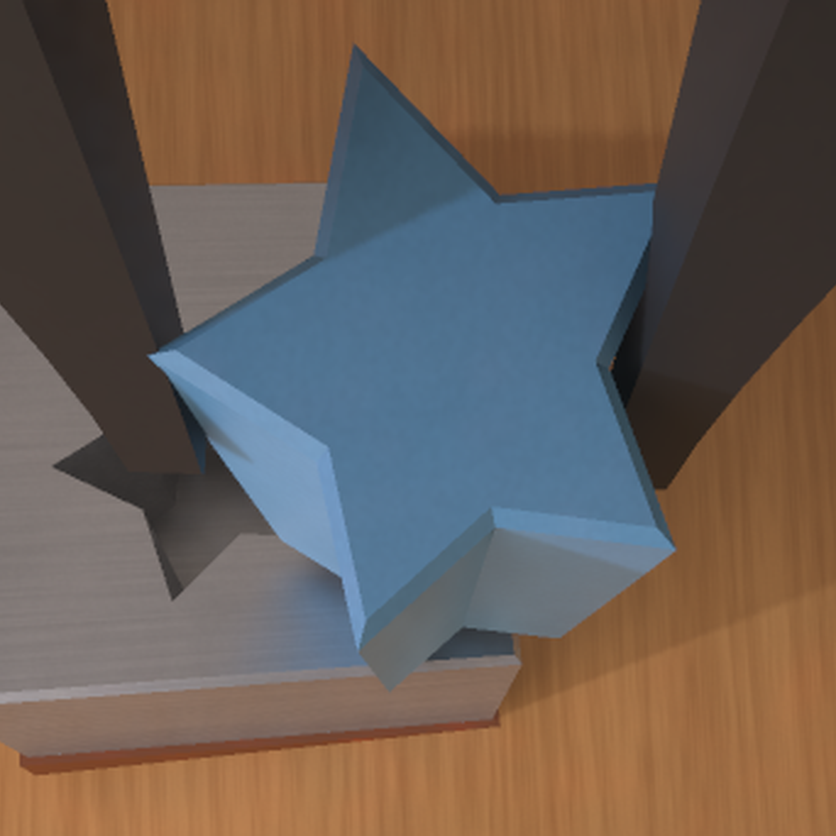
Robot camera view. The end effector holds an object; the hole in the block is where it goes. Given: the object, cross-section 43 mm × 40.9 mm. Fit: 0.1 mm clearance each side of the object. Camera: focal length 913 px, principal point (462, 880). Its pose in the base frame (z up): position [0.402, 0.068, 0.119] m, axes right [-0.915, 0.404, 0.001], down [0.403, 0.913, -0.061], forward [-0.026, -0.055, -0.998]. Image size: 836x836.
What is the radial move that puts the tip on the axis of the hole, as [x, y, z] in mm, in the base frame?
[25.4, -27.1, 3.3]
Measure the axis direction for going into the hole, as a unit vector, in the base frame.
[0.10, -0.03, -0.99]
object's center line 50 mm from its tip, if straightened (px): (476, 311)
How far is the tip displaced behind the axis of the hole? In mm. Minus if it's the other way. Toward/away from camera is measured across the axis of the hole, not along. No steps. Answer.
-18.3
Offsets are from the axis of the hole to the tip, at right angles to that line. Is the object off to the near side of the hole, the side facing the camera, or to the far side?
near
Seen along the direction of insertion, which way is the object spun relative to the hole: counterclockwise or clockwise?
It's spun clockwise.
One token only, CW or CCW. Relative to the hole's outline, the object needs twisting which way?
CCW
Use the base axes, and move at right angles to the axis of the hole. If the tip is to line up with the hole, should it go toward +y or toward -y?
-y
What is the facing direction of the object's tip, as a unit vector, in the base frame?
[-0.05, -0.21, -0.98]
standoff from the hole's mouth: 5.8 mm
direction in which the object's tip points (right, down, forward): [-0.04, -0.15, 0.99]
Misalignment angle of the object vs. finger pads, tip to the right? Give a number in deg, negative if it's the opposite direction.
+2
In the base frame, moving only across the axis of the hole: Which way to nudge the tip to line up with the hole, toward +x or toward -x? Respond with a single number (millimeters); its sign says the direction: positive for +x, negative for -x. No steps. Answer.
+25.4
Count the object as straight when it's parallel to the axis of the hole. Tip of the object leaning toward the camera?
No
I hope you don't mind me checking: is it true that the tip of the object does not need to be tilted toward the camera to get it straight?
No
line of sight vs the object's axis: 11°
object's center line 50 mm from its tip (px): (443, 432)
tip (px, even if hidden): (436, 545)
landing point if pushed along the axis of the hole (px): (434, 561)
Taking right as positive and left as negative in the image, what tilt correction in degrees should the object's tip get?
-5°
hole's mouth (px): (207, 458)
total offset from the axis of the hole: 37.3 mm
